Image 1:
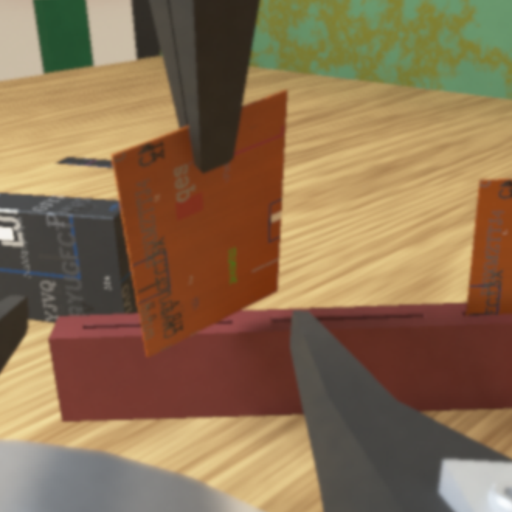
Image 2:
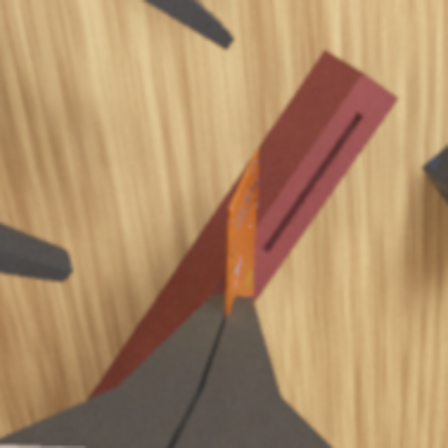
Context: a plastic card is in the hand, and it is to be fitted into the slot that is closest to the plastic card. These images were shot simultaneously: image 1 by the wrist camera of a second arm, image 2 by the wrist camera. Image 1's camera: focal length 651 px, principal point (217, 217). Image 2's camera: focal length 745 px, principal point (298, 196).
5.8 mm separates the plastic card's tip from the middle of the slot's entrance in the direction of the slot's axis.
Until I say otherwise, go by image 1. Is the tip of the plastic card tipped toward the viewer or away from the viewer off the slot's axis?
away
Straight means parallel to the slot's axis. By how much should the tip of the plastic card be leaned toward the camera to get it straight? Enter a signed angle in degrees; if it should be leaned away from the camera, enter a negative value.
21°
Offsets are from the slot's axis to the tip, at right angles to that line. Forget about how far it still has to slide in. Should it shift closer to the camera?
No
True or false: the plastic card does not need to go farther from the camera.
False
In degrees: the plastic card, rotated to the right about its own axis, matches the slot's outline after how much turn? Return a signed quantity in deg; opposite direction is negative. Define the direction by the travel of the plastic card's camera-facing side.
-32
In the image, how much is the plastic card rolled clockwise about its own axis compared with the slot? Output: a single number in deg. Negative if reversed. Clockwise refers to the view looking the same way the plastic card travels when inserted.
-32
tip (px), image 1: (214, 322)
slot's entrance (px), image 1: (157, 323)
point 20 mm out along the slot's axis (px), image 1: (153, 275)
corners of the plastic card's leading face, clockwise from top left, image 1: (150, 354), (273, 292), (274, 293), (151, 356)
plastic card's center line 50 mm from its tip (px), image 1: (209, 219)
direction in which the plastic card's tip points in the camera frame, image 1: [0.03, 0.73, 0.68]
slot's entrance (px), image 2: (311, 185)
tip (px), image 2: (254, 232)
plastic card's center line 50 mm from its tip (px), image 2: (241, 280)
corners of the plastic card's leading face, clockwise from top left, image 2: (256, 153), (258, 153), (252, 307), (249, 307)
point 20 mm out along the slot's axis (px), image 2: (332, 208)
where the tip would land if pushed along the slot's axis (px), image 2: (249, 224)
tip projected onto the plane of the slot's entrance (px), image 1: (215, 336)
